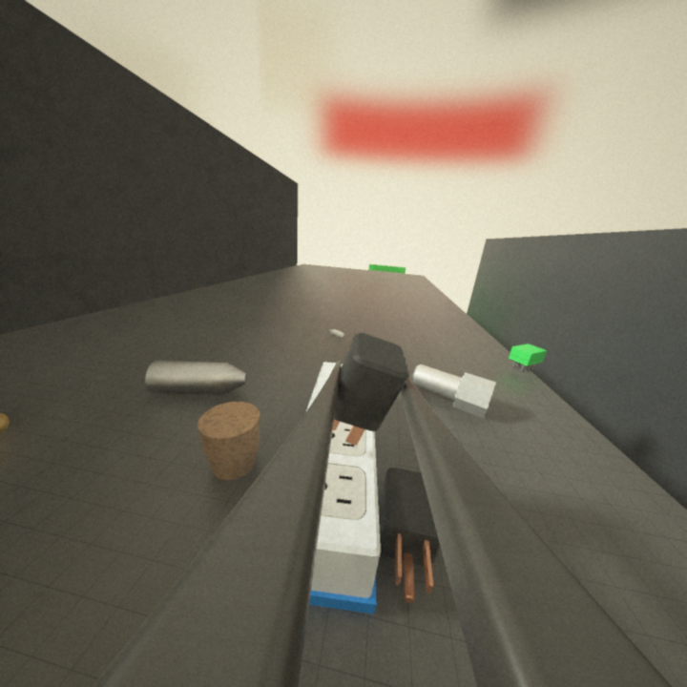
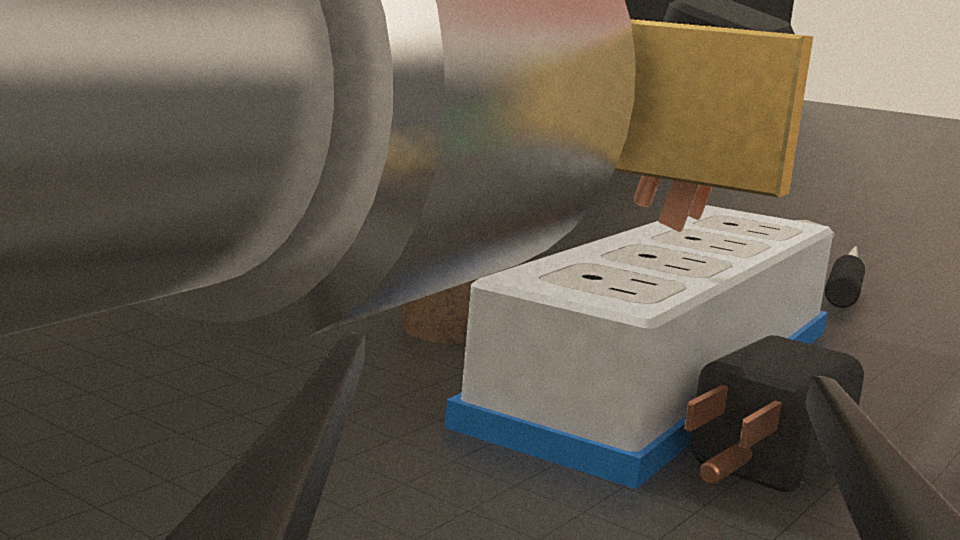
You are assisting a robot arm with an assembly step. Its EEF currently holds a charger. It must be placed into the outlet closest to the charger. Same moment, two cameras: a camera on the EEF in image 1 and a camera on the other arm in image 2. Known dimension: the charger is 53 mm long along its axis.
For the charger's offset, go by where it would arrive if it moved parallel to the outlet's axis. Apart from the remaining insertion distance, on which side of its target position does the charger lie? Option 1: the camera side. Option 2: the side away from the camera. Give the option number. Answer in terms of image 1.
1
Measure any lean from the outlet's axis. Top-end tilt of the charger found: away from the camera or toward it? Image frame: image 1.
The top end is tilted 6.7° toward the camera.
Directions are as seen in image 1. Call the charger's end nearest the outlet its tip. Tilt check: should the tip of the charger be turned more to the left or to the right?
right
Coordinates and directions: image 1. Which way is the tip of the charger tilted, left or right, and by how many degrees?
Left, 15.1 degrees
